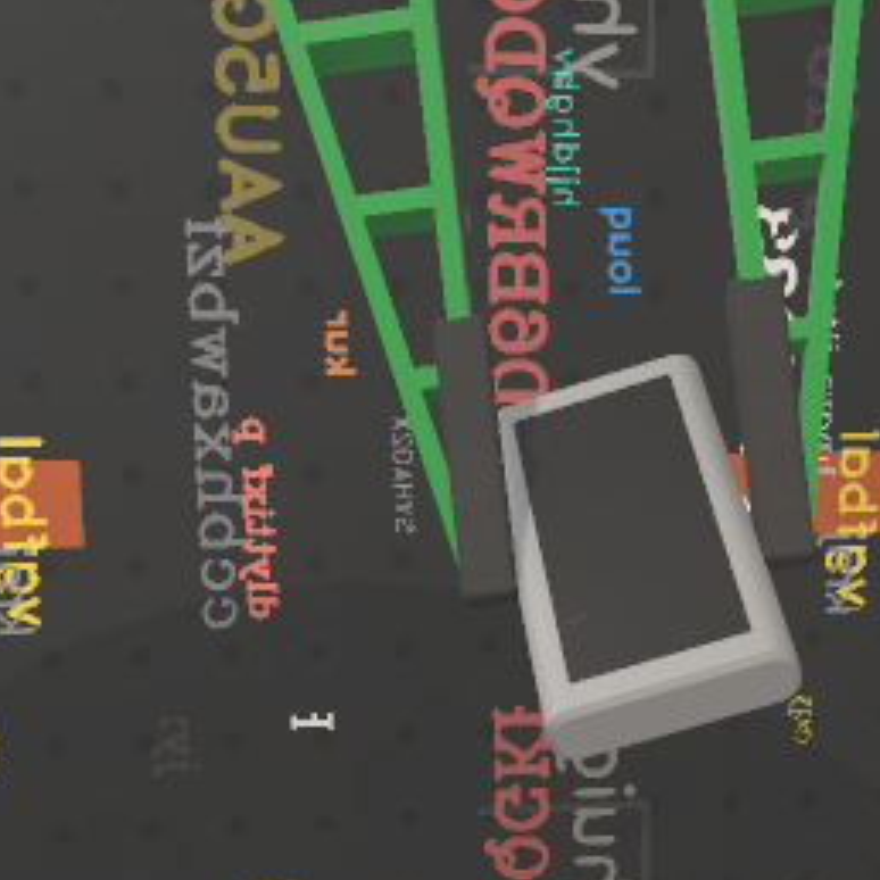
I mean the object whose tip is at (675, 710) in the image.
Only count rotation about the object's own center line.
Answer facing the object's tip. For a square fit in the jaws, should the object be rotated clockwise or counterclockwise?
clockwise
